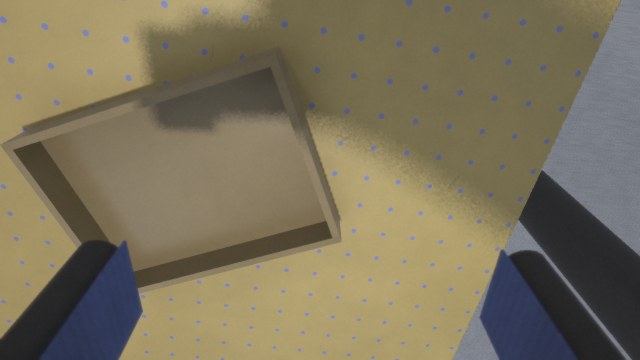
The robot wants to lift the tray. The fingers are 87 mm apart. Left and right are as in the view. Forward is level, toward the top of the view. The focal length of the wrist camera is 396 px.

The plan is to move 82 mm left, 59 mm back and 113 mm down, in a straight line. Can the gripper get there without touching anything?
No.
